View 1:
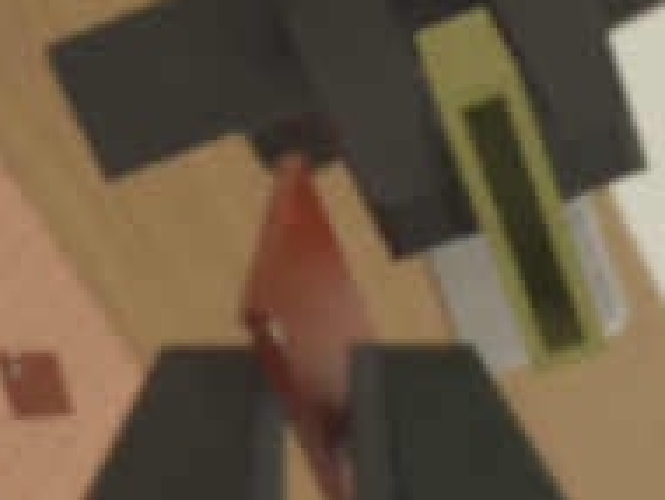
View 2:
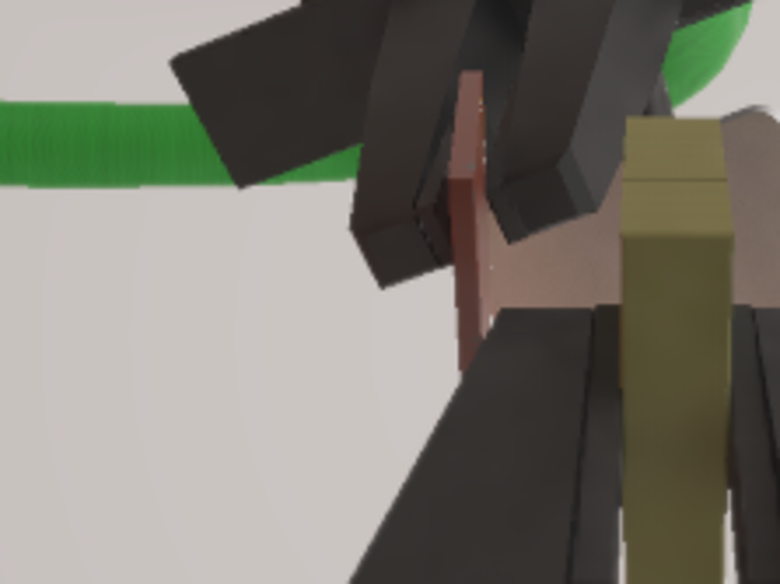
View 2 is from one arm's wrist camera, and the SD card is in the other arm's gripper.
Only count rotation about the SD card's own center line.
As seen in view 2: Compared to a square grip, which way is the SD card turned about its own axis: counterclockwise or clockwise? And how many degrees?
Clockwise, 22°
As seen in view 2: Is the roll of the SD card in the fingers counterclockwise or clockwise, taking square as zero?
Clockwise
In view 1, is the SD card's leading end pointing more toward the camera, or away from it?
Away
